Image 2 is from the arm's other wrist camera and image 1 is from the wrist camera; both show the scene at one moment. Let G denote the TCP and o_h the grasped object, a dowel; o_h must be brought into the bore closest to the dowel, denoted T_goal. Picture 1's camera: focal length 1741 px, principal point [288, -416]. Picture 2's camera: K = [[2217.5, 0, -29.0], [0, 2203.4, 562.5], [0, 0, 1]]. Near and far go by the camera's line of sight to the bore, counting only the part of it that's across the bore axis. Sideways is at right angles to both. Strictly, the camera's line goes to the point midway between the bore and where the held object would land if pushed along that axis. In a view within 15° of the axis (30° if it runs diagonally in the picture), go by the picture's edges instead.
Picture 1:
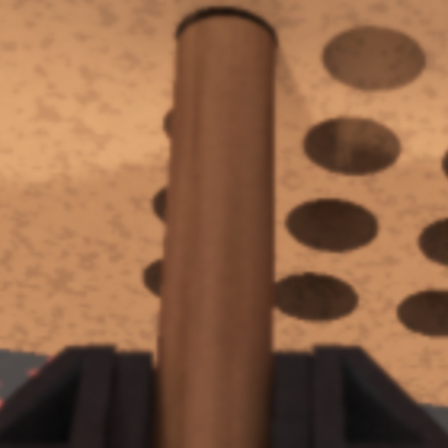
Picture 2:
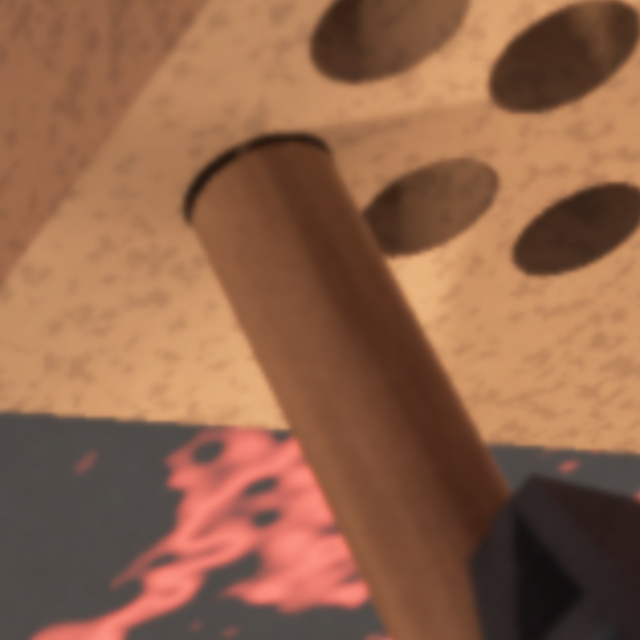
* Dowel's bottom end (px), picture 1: [226, 43]
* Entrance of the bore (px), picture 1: [226, 39]
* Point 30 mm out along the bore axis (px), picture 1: [182, 426]
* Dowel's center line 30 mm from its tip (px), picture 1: [212, 432]
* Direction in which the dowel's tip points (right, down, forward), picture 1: [0.00, -0.61, 0.80]
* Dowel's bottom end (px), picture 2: [260, 191]
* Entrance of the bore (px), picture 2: [258, 186]
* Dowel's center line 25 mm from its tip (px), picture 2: [464, 590]
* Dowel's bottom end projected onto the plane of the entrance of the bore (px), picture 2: [258, 186]
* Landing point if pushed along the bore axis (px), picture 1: [226, 39]
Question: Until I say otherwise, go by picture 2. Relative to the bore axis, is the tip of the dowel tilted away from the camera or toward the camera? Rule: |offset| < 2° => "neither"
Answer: Away
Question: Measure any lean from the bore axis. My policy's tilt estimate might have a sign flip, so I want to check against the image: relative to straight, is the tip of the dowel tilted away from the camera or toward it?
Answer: The tip is tilted away from the camera.
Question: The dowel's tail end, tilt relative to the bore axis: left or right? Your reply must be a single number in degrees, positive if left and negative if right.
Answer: -2
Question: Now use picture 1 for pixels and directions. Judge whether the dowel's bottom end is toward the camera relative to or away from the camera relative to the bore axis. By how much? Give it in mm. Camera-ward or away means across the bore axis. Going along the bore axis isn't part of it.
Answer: 0.0 mm
